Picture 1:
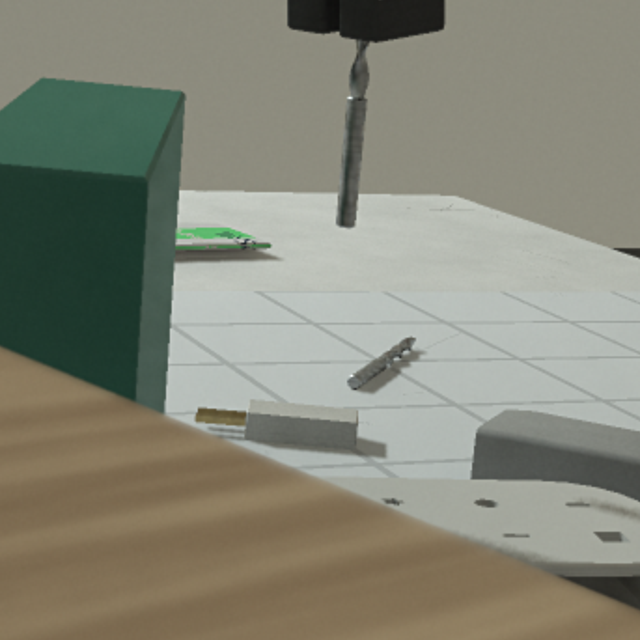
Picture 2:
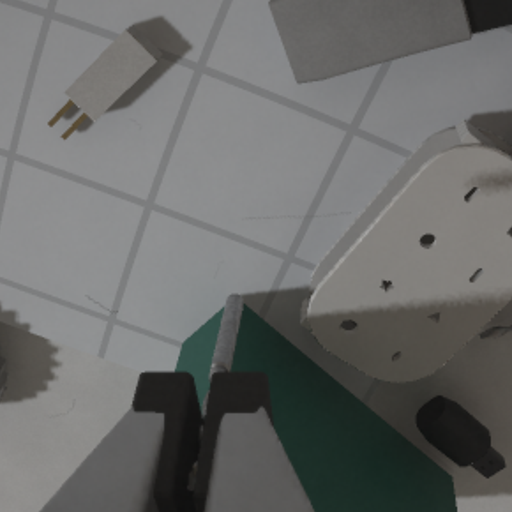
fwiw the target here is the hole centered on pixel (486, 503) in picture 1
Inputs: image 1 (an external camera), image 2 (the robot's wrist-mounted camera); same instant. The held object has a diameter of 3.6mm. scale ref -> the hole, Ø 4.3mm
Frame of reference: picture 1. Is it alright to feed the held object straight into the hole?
Not yet. Move the held object 30 mm to the right and 32 mm toward the viewer. Then slide it straight in.
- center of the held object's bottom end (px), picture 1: [345, 226]
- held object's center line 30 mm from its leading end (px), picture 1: [360, 59]
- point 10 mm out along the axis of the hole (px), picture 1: [493, 447]
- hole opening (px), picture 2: [428, 241]
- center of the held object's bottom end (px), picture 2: [235, 300]
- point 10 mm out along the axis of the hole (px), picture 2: [431, 260]
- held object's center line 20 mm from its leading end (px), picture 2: [222, 359]
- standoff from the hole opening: 40 mm
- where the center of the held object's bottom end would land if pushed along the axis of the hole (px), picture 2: [255, 213]
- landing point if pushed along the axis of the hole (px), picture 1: [326, 435]
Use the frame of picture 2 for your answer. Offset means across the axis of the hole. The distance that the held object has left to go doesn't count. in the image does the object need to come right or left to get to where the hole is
right
